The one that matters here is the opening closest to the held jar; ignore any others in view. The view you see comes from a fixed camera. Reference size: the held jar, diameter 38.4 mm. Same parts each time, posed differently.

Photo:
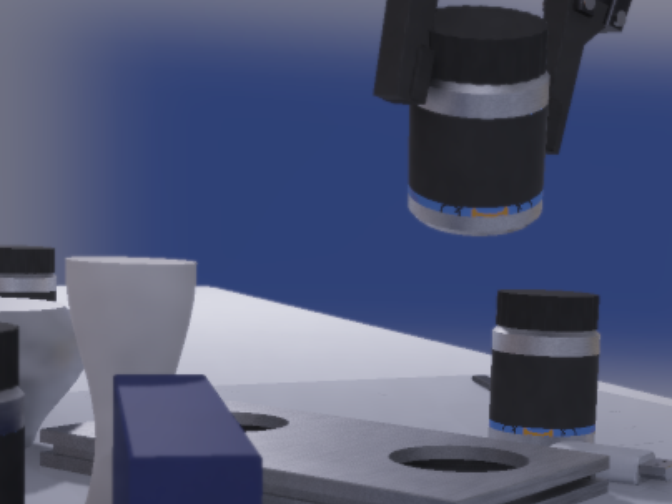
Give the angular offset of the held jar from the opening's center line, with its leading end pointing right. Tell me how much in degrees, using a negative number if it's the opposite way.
0.4
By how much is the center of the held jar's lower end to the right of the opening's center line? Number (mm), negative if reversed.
1.6
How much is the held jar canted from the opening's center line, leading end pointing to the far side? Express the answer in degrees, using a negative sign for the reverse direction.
21.7
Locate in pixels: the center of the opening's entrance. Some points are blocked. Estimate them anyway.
(459, 458)
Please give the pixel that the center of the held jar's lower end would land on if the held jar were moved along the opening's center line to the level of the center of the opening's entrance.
(465, 454)
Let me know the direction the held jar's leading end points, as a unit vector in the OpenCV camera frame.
[-0.05, 0.87, 0.48]

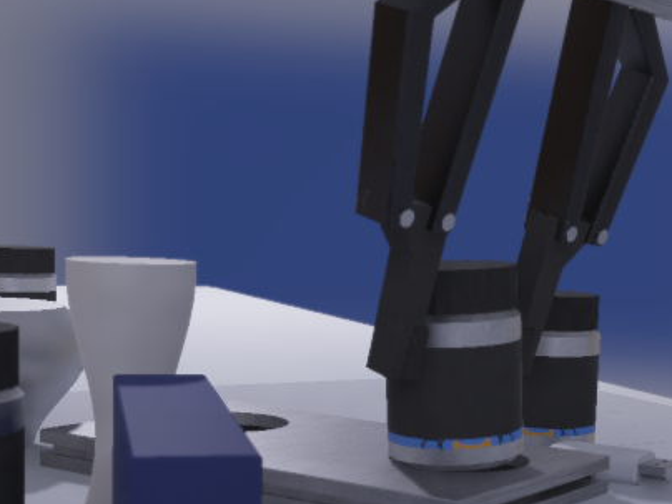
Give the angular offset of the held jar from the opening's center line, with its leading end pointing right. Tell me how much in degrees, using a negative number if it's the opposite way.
3.5
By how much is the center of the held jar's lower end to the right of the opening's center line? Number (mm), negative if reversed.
-1.0
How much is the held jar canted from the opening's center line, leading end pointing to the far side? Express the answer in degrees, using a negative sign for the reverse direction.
2.0
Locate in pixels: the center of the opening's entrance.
(459, 458)
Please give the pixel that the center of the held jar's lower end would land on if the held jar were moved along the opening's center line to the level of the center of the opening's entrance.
(455, 461)
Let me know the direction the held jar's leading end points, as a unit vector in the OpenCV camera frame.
[0.01, 0.99, 0.16]

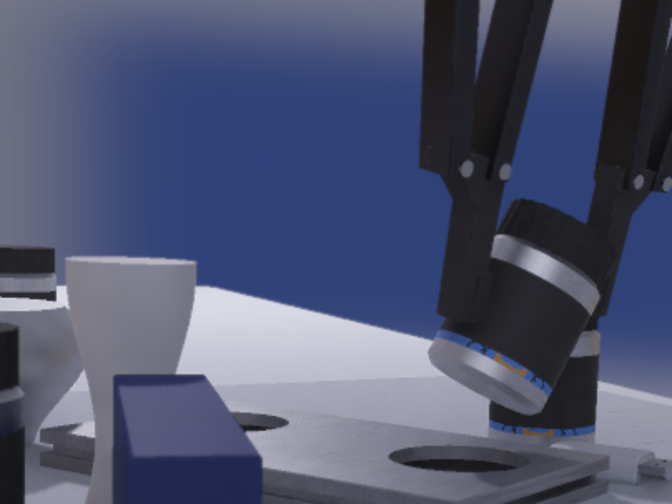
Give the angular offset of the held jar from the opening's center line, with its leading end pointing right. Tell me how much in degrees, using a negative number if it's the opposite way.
-25.4
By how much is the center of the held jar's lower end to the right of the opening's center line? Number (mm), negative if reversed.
5.5
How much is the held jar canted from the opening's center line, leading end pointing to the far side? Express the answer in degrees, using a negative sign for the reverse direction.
-14.9
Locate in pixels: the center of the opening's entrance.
(459, 458)
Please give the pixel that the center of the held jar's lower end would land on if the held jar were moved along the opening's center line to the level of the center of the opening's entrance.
(478, 449)
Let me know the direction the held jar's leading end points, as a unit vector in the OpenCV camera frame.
[-0.46, 0.88, -0.14]

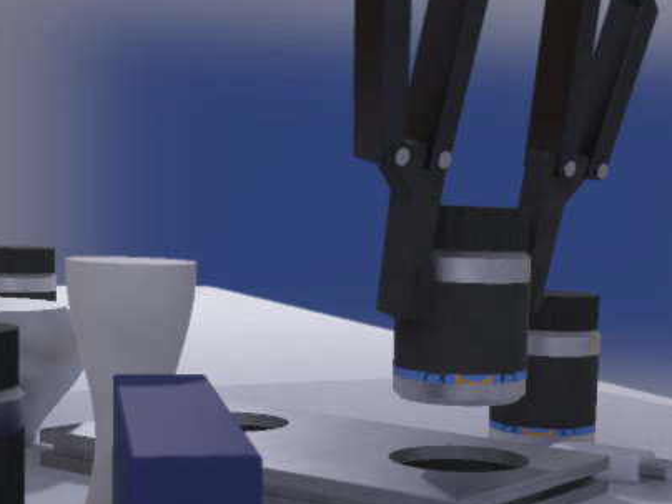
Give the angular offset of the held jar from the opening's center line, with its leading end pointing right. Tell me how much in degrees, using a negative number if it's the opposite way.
0.3
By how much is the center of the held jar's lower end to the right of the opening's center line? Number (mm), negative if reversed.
-0.9
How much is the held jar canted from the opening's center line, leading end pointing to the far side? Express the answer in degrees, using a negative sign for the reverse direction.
0.3
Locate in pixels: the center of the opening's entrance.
(459, 458)
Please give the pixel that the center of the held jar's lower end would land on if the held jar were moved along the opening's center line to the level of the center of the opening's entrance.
(456, 457)
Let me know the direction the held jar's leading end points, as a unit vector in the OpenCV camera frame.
[-0.04, 0.99, 0.13]

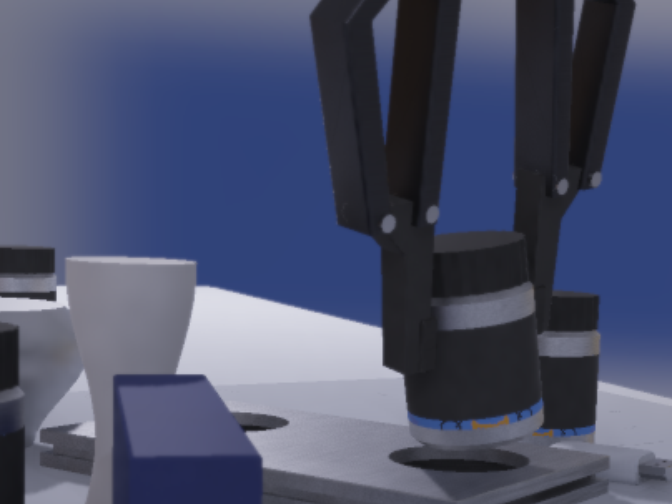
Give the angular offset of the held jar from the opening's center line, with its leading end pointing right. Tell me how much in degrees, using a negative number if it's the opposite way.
7.4
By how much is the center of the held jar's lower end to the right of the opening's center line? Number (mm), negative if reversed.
4.8
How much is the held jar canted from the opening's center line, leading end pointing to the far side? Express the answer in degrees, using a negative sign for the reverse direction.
7.1
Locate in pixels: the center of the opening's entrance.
(459, 458)
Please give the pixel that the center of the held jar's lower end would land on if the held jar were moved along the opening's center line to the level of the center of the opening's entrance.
(476, 462)
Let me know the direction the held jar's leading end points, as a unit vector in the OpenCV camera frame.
[0.08, 0.97, 0.25]

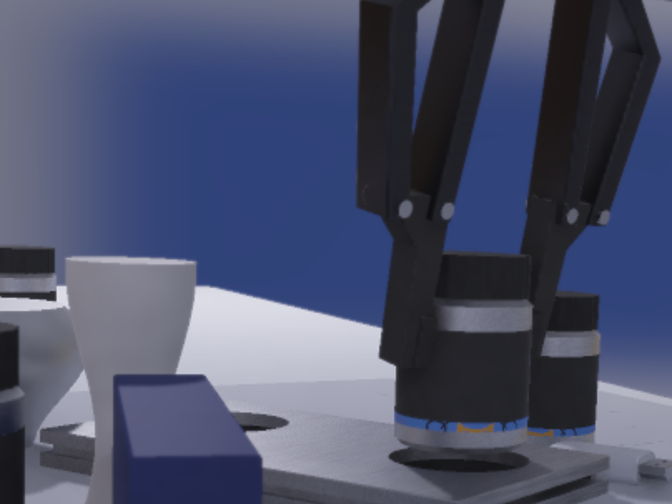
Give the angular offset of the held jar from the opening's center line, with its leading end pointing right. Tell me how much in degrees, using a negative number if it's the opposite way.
0.0
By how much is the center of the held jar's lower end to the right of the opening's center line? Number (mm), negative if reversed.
0.0
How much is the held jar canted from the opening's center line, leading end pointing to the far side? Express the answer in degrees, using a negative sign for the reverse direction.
0.0
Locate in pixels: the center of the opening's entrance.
(459, 458)
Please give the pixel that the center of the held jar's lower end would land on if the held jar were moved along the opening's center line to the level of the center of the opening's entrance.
(459, 458)
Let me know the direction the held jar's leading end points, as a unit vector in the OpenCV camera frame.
[-0.05, 0.99, 0.12]

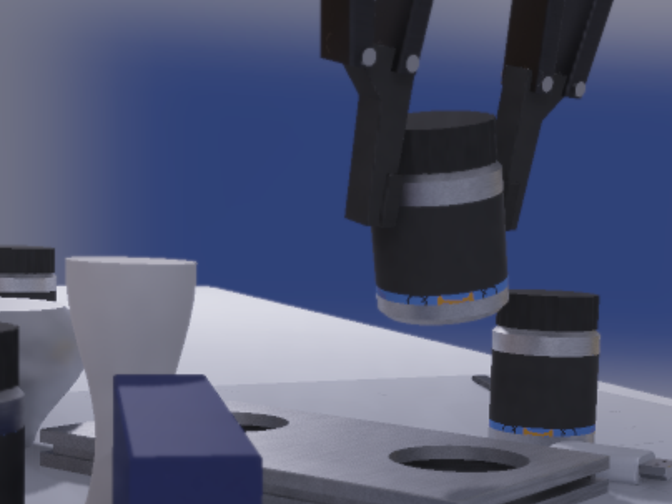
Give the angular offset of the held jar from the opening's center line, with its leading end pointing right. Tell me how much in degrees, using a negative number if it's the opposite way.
5.8
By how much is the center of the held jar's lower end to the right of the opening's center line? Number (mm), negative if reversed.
-6.2
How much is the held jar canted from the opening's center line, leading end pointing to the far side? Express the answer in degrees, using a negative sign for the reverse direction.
11.7
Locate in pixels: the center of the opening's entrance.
(459, 458)
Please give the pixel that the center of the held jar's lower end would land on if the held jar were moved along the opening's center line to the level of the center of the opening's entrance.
(438, 450)
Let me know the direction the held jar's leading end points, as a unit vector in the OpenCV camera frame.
[0.05, 0.94, 0.33]

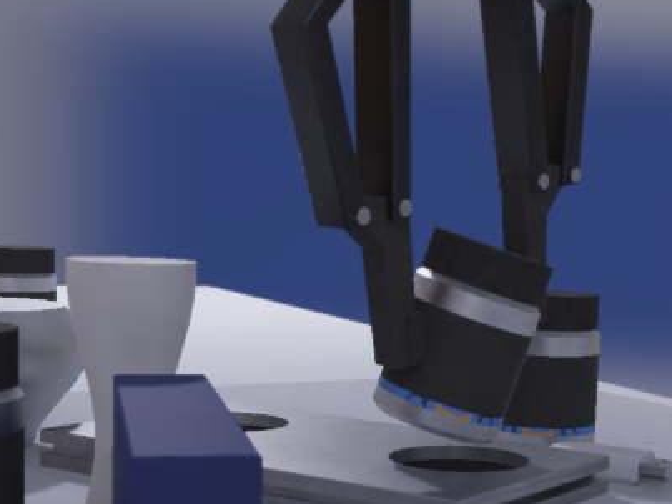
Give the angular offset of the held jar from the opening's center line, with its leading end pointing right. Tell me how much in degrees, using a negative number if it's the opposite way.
-17.0
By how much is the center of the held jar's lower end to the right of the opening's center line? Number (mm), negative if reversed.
-8.2
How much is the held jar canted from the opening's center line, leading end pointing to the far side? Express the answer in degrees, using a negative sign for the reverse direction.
-0.3
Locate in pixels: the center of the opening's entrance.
(459, 458)
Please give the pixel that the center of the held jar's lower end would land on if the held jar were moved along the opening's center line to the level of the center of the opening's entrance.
(431, 452)
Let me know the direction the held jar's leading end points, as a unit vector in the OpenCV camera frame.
[-0.33, 0.94, 0.10]
